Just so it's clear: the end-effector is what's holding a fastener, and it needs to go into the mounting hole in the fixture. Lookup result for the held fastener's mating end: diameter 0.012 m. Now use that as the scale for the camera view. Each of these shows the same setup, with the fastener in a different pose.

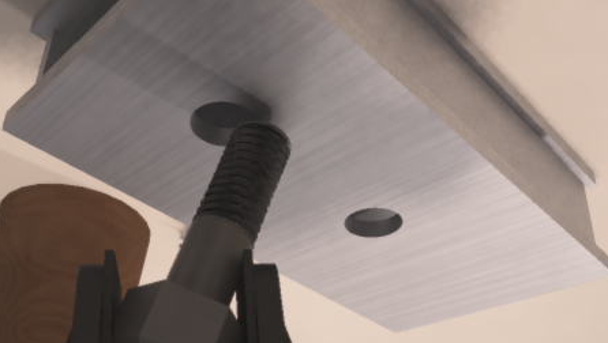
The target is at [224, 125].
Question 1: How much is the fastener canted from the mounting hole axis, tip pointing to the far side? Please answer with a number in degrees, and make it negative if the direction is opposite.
1.1

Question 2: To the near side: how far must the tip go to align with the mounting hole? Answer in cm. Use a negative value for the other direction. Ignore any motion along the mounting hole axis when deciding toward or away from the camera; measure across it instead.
0.05
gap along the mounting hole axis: 0.24 cm

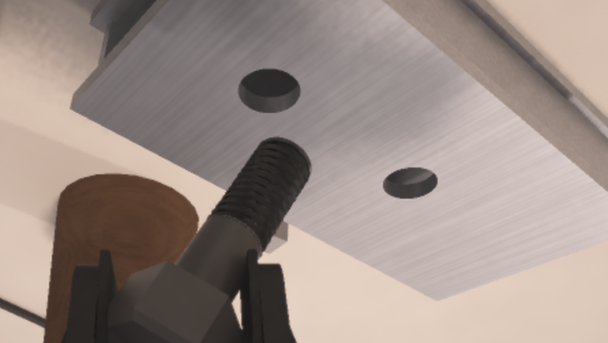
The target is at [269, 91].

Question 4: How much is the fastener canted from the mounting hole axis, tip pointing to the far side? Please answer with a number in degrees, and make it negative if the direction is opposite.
10.0

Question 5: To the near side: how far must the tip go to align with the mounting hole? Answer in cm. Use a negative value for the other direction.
-0.22
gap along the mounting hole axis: 1.98 cm

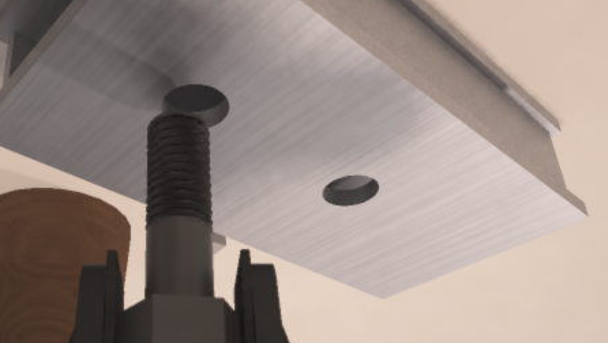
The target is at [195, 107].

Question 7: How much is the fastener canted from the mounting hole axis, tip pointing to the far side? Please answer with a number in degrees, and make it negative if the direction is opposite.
0.0

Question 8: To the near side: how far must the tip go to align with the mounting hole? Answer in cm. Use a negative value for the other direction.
-0.01
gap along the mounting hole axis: 0.52 cm

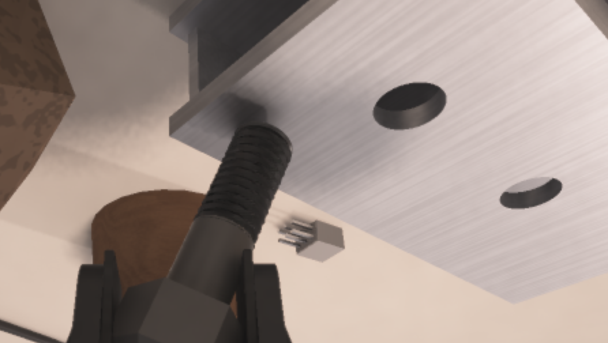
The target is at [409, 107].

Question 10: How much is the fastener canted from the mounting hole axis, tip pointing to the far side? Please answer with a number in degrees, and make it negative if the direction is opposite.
8.7
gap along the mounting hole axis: 0.23 cm
